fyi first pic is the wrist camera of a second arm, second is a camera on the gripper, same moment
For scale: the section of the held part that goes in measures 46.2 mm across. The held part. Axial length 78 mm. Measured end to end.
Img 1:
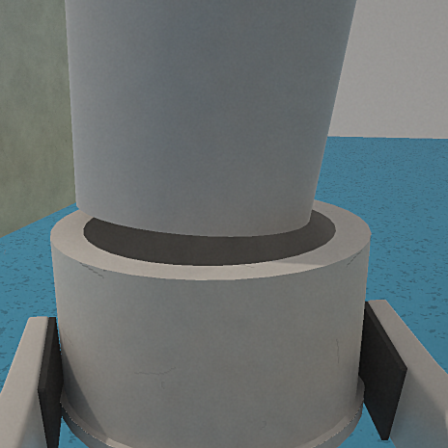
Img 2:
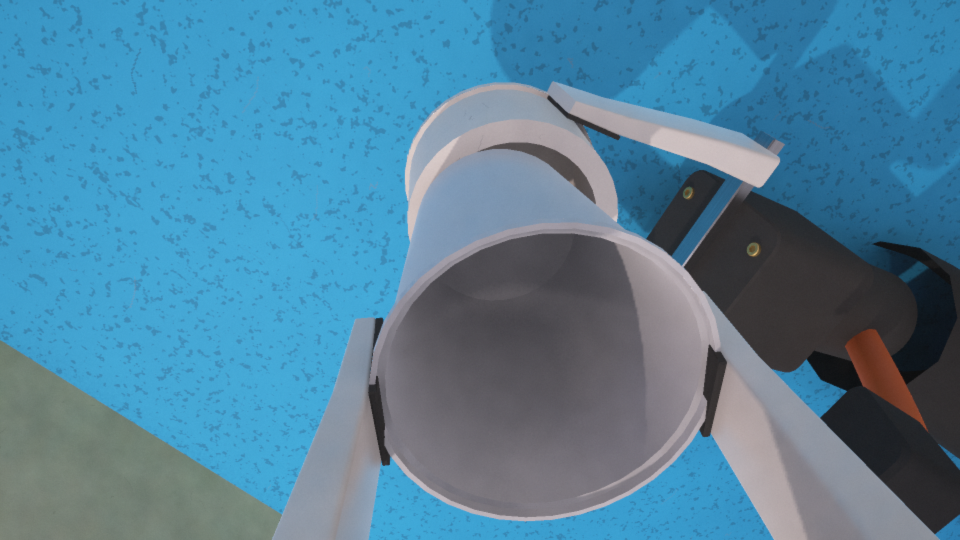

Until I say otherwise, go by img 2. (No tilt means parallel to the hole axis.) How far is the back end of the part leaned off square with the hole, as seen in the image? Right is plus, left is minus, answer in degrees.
2°

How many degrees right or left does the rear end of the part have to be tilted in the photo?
2° left.

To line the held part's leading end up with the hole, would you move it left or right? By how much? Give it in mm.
right, 5 mm

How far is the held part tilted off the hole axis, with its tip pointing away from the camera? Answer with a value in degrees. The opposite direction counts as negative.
5

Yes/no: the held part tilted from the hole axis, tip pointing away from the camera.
yes
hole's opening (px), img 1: (207, 223)
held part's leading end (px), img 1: (192, 207)
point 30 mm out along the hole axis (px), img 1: (207, 62)
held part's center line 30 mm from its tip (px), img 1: (204, 49)
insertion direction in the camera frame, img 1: [0.02, 0.94, 0.33]
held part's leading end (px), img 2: (497, 229)
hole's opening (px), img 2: (513, 223)
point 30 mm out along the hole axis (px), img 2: (529, 276)
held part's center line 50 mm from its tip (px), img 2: (523, 312)
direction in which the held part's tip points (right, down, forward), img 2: [-0.08, -0.41, 0.91]
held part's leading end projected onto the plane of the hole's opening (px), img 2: (496, 225)
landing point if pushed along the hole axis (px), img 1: (192, 218)

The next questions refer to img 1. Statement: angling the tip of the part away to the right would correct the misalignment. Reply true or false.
true
